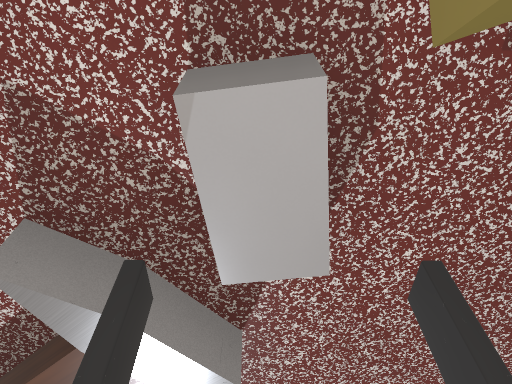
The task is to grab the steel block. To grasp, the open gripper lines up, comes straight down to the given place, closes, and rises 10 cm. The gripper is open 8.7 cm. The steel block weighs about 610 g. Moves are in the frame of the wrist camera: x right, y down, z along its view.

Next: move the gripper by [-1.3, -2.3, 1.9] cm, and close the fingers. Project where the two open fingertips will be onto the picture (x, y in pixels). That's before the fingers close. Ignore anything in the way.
[129, 206] and [357, 206]

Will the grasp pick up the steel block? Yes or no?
Yes
